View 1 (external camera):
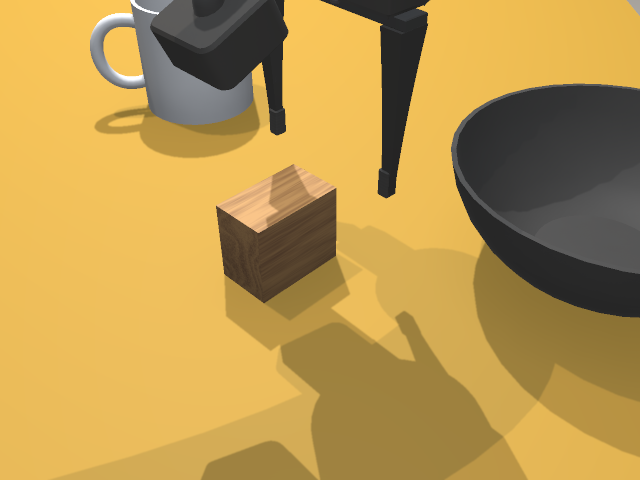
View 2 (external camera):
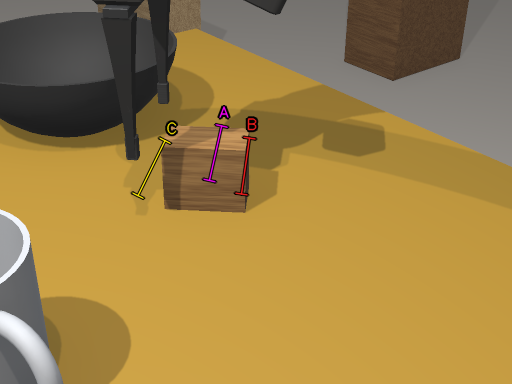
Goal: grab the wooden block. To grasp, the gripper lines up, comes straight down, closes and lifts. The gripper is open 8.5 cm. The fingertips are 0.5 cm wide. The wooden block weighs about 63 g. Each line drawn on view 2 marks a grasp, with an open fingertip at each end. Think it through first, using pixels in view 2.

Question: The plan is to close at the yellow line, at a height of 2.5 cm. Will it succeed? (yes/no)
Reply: Open fingertips: [138, 195] and [165, 140]
Way in: clear.
Between the pads: nothing. They close 0.8 cm to the side of it.
Answer: no
